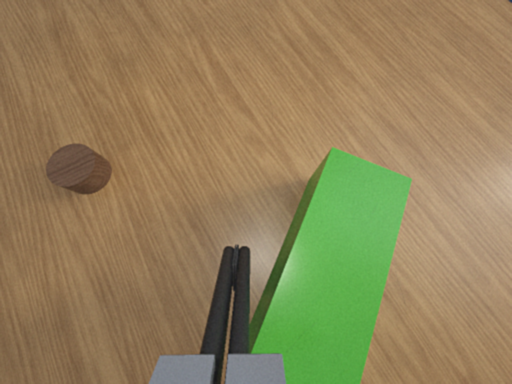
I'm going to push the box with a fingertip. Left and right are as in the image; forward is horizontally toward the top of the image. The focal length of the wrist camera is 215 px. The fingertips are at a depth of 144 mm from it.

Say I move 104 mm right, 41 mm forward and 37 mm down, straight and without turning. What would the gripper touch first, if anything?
The box

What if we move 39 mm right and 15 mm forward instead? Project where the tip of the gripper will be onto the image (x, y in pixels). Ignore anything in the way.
(294, 233)

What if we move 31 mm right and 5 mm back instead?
(284, 264)

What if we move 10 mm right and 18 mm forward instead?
(252, 229)
